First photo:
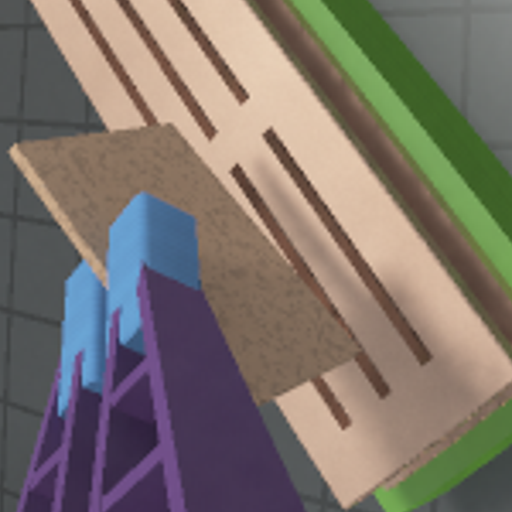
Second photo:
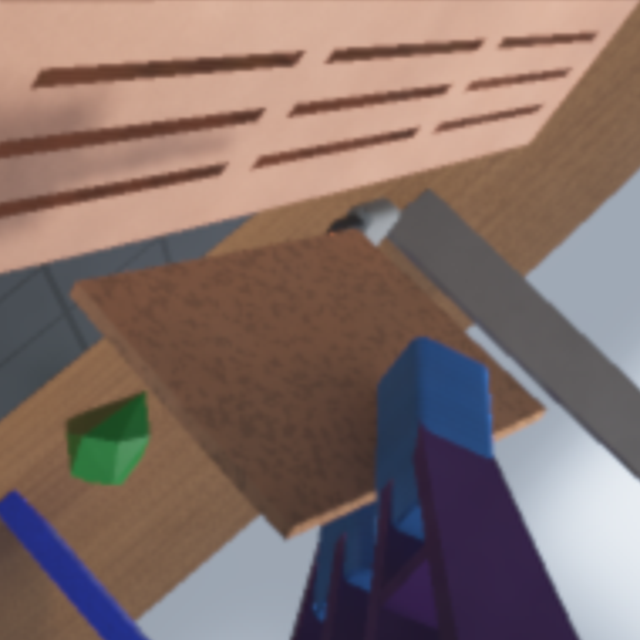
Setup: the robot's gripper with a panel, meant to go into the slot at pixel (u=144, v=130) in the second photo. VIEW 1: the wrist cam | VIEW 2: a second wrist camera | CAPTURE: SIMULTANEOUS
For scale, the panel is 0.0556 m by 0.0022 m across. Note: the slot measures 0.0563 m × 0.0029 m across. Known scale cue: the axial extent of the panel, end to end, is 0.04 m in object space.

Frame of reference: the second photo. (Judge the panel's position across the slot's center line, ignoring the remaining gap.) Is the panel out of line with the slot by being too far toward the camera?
No

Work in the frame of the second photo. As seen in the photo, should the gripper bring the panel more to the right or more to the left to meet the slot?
It should bring it more to the right.

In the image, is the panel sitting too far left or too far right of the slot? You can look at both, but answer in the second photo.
Left

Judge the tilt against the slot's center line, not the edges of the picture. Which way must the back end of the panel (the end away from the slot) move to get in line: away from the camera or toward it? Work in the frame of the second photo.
Away from the camera

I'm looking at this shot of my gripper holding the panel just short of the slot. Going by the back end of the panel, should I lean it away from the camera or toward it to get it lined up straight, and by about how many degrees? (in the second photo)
Away from the camera, 7.4°

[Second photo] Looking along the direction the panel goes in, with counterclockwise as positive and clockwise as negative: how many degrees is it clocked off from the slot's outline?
3.0°

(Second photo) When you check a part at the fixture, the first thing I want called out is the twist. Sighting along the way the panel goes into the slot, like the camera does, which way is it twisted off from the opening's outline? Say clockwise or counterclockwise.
counterclockwise
